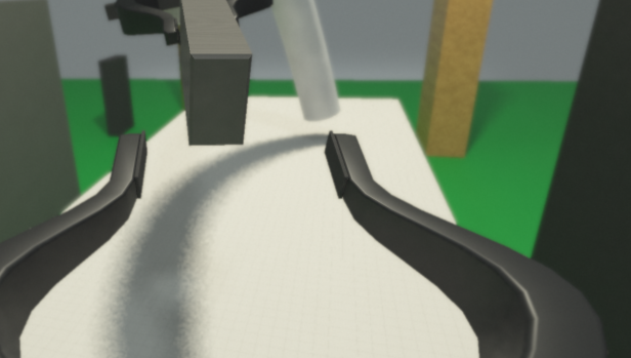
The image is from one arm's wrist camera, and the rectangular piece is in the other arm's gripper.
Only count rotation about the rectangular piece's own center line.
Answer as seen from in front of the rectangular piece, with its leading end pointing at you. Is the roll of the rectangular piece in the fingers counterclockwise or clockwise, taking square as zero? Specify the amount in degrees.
12° clockwise
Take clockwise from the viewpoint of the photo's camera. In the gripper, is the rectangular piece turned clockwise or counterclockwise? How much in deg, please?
12° clockwise
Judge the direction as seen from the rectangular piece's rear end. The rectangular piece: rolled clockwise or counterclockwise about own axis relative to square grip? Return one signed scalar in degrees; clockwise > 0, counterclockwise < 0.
-12
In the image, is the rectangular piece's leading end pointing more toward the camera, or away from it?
toward
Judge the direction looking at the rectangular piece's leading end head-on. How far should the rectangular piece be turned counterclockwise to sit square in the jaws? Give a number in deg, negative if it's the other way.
12
